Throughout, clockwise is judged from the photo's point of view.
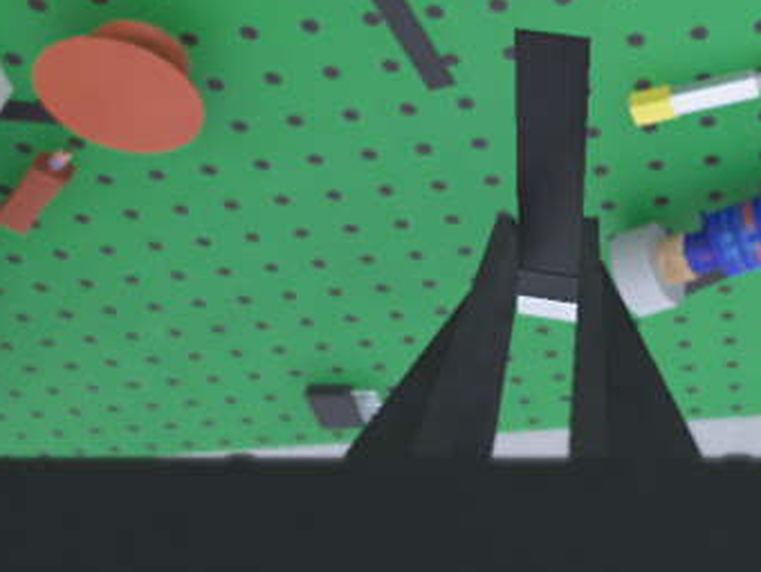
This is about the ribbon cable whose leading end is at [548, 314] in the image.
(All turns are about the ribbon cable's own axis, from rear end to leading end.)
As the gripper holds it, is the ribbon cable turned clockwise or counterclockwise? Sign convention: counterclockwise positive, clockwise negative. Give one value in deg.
-9

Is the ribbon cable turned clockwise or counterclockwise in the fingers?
Clockwise
